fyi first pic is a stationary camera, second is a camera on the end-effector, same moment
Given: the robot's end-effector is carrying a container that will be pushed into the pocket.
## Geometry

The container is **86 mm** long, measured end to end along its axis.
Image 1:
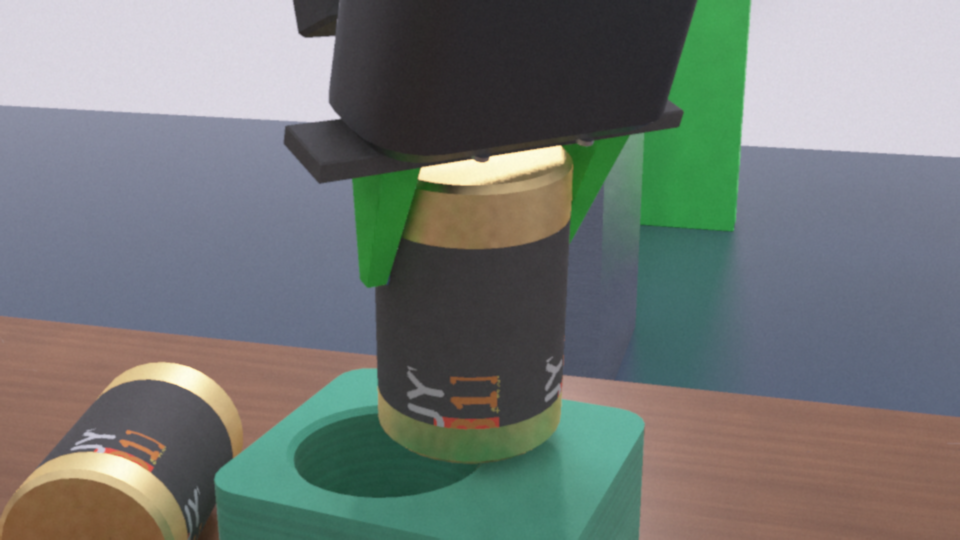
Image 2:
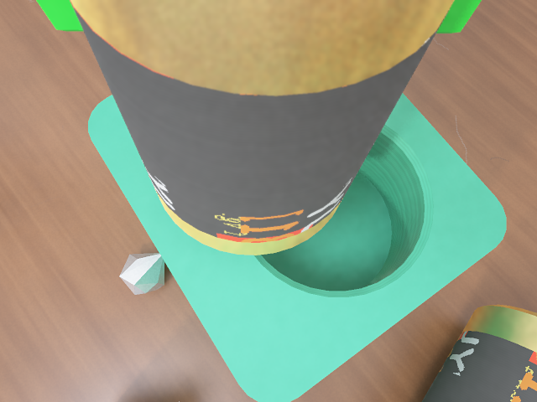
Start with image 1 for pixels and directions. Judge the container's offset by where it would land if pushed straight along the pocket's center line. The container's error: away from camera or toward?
Away from the camera.
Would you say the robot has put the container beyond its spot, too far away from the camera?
Yes
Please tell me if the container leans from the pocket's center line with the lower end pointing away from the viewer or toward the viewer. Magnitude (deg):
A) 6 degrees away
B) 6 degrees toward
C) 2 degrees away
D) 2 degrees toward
A
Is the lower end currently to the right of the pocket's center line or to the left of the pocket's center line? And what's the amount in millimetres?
Right, 25 mm
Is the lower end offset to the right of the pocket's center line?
Yes
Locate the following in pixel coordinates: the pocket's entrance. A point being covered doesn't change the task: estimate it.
[388, 447]
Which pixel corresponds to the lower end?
[469, 416]
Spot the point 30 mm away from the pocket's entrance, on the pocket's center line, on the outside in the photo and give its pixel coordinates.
[385, 356]
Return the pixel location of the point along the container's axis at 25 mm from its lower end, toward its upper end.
[470, 344]
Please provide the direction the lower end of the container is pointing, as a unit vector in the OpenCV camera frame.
[-0.01, 0.91, 0.41]
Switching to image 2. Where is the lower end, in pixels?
[251, 165]
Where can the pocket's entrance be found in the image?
[333, 195]
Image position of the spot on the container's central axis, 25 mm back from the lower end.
[253, 115]
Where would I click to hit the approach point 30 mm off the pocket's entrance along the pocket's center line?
[354, 154]
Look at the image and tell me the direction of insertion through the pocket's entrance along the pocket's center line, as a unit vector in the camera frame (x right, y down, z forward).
[-0.02, 0.32, 0.95]
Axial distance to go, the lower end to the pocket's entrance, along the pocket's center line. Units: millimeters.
7 mm
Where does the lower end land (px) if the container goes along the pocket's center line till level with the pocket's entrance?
[251, 173]
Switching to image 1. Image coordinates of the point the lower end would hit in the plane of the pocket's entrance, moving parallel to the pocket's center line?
[469, 435]
